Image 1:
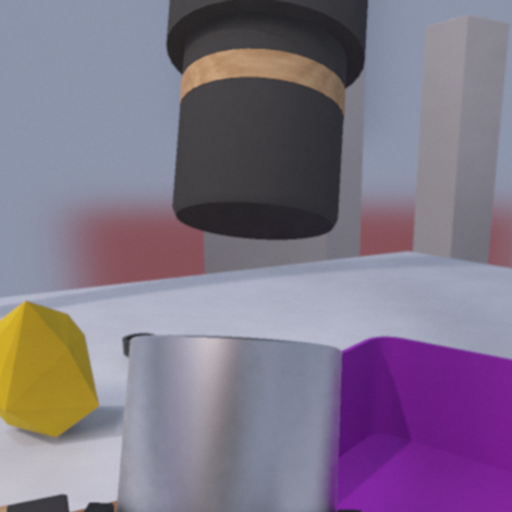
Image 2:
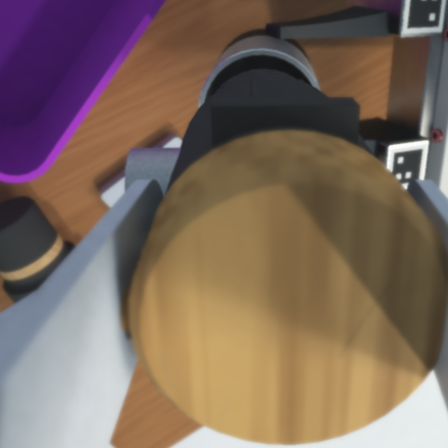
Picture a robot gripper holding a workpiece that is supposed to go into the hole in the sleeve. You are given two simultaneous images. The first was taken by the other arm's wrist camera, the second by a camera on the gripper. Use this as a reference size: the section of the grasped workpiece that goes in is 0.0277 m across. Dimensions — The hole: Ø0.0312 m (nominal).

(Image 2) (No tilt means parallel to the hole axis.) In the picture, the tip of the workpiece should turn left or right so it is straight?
right

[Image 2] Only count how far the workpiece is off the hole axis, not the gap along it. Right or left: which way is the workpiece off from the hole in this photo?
It's off to the right.

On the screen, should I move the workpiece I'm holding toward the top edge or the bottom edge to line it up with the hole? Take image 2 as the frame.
bottom

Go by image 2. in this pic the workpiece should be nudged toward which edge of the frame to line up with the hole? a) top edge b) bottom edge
b

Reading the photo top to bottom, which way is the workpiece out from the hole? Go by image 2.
Toward the top
